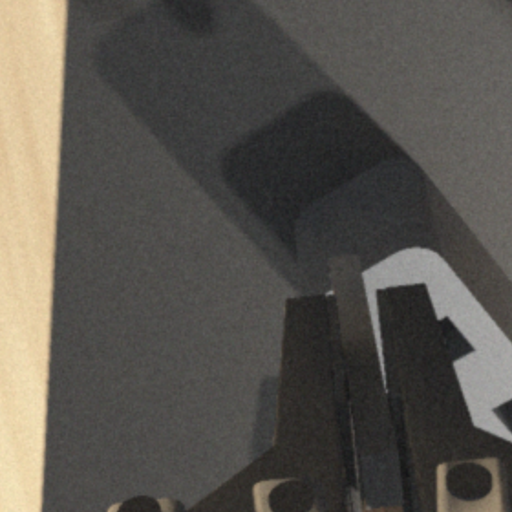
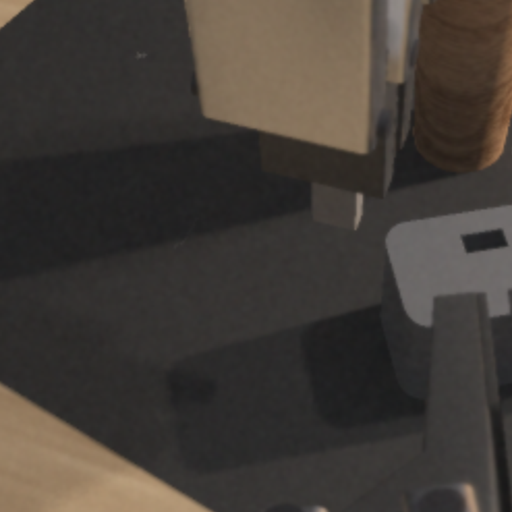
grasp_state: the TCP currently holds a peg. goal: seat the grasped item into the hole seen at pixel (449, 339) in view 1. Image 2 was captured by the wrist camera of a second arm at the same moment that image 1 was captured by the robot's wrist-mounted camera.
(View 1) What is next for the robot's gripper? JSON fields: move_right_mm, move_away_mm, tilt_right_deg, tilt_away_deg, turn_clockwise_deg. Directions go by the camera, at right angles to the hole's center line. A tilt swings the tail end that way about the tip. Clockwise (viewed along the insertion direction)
{"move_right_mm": 13.7, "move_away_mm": 27.3, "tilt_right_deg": -2, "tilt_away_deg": 1, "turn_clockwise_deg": -29}
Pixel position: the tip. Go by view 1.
(346, 280)
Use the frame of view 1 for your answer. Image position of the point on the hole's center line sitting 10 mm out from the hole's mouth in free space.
(458, 381)
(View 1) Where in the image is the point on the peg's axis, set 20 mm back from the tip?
(362, 371)
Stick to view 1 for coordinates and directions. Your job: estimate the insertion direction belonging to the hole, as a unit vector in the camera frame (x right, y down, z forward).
[0.01, -0.54, 0.84]
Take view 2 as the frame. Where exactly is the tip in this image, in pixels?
(337, 217)
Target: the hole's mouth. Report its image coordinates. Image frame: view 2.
(484, 240)
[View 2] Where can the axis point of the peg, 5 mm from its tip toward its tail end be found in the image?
(337, 199)
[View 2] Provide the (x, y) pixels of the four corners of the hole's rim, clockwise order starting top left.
(460, 235), (501, 228), (507, 246), (466, 253)
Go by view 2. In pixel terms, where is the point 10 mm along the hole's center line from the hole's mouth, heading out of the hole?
(489, 209)
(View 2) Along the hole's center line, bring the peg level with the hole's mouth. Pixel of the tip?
(336, 267)
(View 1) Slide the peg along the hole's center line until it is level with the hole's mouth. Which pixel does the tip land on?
(338, 216)
